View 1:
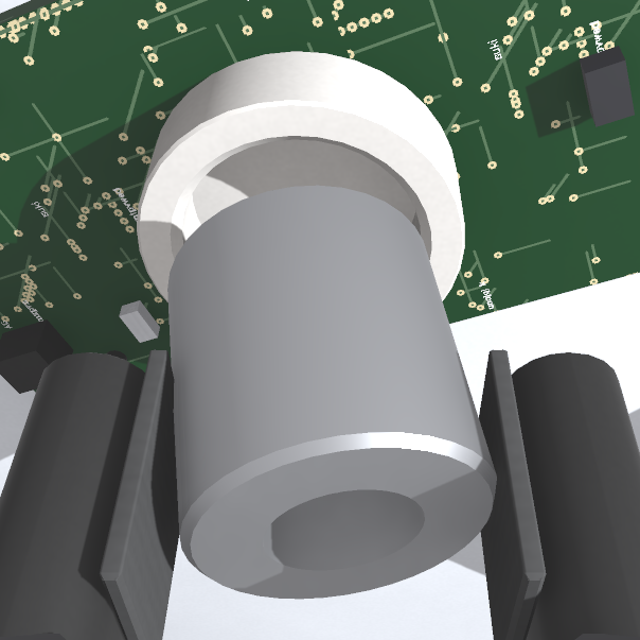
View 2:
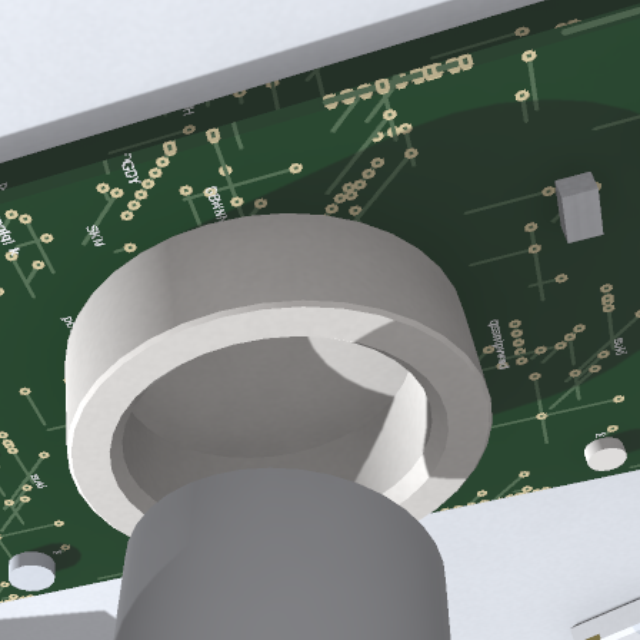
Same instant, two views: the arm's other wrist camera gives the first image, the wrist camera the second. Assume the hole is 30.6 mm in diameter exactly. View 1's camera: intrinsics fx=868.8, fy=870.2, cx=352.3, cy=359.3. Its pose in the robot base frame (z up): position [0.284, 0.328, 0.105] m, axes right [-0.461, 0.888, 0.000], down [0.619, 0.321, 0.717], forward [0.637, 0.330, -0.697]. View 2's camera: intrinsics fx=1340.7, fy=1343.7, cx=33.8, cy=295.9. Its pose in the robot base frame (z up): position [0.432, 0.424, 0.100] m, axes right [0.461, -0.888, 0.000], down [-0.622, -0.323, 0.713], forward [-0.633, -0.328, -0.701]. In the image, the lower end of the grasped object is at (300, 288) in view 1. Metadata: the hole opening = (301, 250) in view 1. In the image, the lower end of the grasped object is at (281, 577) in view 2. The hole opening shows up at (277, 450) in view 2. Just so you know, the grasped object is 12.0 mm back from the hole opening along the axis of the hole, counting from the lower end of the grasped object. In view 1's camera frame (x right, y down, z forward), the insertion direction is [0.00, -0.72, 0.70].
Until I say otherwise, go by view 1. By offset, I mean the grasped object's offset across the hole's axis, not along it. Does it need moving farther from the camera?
Yes.
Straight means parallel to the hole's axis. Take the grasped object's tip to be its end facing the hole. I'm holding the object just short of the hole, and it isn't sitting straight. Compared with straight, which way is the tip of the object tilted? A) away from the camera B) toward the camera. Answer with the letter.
B
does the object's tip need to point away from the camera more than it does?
yes
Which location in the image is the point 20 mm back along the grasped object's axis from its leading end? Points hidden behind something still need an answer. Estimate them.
(326, 431)
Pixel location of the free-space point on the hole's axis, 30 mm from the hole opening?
(289, 432)
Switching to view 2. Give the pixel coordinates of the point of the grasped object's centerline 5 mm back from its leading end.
(280, 620)
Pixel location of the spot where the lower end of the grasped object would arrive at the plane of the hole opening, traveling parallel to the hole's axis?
(266, 475)
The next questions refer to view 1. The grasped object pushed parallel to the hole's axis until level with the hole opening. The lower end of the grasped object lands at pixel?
(304, 224)
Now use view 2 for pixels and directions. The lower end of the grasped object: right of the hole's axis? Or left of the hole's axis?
Left
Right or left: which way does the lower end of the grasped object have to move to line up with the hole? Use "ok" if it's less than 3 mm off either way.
ok
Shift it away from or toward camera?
Toward
